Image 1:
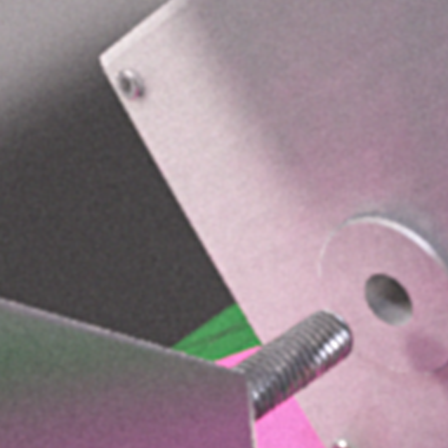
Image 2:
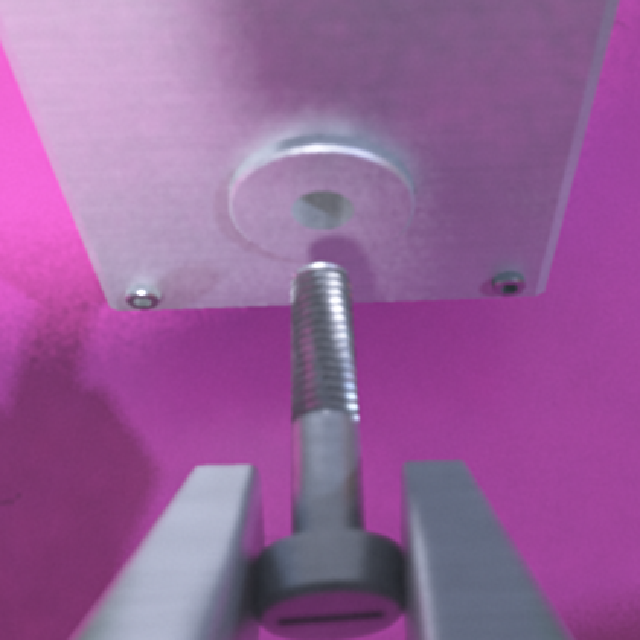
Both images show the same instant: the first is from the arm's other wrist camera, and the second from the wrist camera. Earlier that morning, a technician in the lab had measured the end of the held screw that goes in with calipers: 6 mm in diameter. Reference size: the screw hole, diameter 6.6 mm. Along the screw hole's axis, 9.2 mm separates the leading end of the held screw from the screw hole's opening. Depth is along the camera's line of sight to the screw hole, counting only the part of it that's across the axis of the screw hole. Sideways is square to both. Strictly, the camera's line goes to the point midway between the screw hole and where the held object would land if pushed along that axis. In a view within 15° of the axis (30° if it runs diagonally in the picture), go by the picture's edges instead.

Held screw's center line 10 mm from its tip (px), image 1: [271, 375]

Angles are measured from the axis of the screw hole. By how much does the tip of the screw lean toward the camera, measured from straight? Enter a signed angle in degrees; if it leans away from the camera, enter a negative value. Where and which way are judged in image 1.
-2°

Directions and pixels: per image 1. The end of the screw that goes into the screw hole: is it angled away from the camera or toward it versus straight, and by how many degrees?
Away from the camera, 2°

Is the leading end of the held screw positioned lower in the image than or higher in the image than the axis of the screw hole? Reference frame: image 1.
Higher
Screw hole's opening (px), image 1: [388, 299]
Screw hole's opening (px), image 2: [322, 210]
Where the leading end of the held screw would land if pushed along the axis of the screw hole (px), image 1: [383, 293]
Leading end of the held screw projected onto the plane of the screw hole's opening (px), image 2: [320, 205]
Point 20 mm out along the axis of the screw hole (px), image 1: [273, 393]
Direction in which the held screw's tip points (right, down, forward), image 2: [-0.07, -0.70, 0.71]
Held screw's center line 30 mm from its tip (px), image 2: [330, 606]
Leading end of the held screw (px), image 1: [333, 333]
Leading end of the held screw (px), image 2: [320, 279]
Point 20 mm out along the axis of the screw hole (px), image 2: [323, 386]

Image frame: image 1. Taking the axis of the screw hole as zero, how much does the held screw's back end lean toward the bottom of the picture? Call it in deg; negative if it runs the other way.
-3

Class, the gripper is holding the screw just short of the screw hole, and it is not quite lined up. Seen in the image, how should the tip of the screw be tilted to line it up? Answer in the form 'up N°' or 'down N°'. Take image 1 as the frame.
up 3°

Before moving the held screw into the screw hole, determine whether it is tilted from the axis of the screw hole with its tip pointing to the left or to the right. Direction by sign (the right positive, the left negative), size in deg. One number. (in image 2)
-1

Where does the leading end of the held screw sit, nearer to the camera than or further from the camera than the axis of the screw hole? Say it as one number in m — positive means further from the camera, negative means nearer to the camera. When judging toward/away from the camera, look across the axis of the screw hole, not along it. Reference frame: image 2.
-0.001

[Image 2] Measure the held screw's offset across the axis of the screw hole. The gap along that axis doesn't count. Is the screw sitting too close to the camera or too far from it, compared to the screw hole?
Too close
